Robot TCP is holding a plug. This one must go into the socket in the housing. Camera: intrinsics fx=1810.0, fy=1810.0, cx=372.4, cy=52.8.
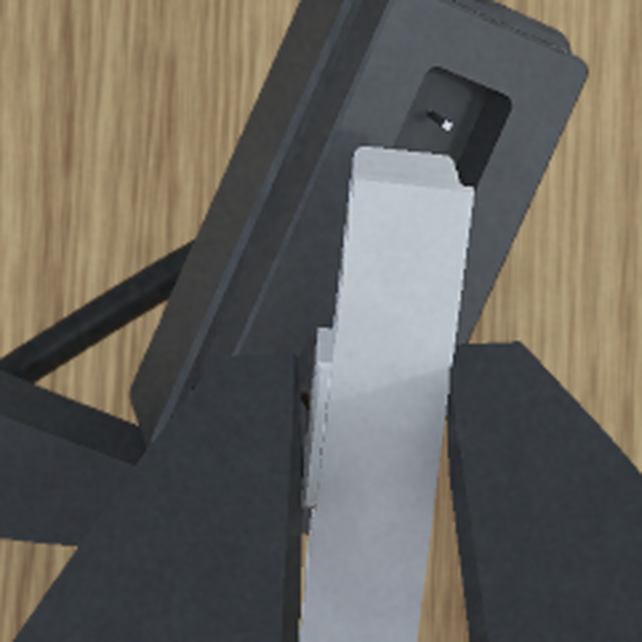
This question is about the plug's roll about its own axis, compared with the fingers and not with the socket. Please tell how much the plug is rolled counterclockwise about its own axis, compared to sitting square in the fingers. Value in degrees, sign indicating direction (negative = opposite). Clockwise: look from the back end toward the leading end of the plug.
-9
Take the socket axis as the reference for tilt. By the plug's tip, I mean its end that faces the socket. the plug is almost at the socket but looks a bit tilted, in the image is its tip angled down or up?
its tip is angled down.
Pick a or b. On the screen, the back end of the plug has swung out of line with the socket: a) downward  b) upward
b
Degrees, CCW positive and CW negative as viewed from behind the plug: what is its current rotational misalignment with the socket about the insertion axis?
18°
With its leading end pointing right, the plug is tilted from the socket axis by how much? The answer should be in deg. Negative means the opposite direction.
14
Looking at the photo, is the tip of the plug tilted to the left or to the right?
To the right.
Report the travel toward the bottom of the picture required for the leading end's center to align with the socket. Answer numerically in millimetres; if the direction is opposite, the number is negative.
-4
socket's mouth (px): (386, 276)
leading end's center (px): (378, 372)
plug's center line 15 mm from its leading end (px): (381, 433)
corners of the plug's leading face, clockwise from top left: (355, 144), (455, 155), (400, 591), (303, 581)
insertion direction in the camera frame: [-0.26, -0.17, 0.95]
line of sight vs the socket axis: 23 deg
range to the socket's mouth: 16.9 cm
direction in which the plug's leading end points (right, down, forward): [-0.02, -0.14, 0.99]
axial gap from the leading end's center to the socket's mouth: 13 mm
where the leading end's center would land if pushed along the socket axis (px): (342, 325)
